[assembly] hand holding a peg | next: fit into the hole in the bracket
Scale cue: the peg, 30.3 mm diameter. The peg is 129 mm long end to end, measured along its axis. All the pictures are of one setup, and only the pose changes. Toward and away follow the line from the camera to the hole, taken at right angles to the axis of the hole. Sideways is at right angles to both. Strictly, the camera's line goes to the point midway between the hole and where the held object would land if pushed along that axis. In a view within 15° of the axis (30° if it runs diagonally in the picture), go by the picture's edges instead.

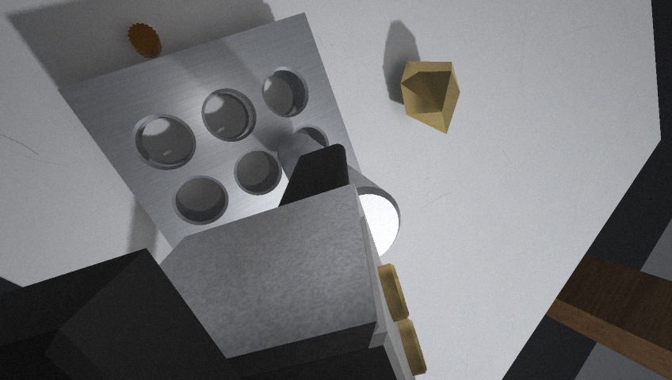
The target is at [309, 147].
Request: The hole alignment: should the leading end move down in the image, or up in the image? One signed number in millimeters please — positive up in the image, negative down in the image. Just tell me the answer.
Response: +6.1
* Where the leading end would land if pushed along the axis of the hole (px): [290, 151]

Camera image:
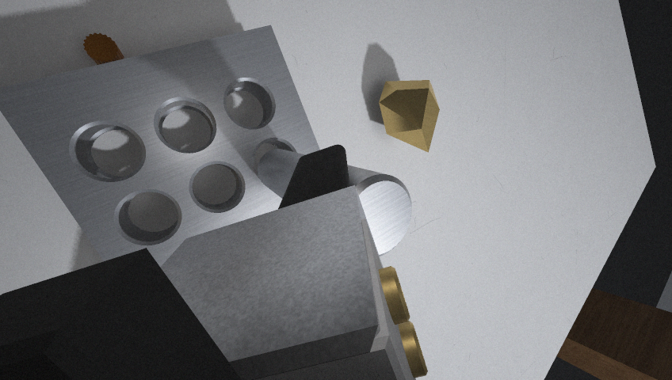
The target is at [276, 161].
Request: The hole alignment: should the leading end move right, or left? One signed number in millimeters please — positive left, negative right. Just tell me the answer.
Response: -1.5
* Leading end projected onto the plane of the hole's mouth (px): [274, 169]

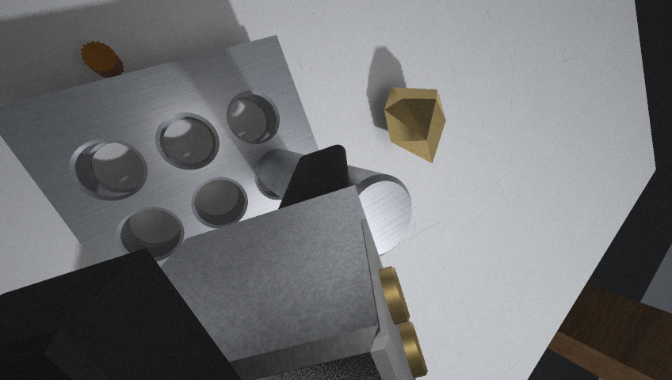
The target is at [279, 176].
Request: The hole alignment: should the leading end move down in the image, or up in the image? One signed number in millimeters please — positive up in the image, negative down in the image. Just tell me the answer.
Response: -4.6
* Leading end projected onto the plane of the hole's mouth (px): [276, 168]

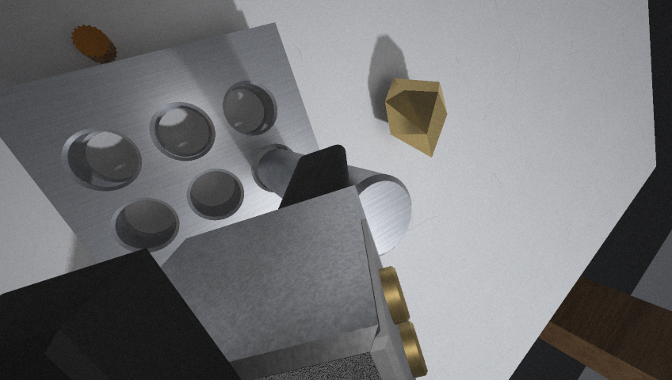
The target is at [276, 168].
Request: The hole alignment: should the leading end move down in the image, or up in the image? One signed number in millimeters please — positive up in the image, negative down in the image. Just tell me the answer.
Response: 0.0
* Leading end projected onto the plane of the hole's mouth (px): [276, 168]

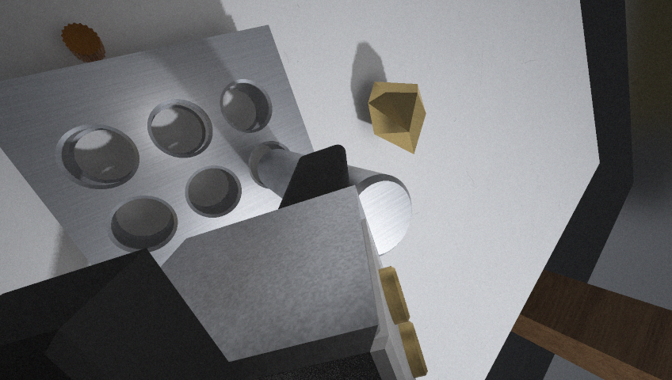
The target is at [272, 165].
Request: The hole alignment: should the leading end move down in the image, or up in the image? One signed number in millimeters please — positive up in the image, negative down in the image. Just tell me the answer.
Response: +2.2
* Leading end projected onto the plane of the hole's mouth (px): [272, 168]
